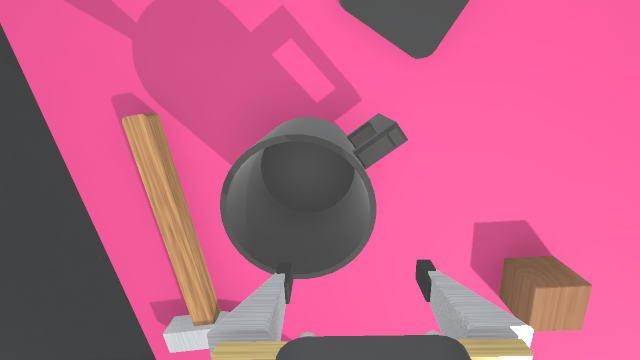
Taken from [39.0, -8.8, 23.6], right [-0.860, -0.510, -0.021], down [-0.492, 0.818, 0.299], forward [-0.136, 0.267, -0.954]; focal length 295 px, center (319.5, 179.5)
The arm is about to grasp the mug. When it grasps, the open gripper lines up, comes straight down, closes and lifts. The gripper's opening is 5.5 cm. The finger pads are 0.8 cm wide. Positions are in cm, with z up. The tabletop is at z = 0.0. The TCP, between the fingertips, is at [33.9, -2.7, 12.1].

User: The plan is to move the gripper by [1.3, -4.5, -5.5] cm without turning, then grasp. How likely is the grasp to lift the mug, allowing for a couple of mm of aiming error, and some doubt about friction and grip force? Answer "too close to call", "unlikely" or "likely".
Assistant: too close to call
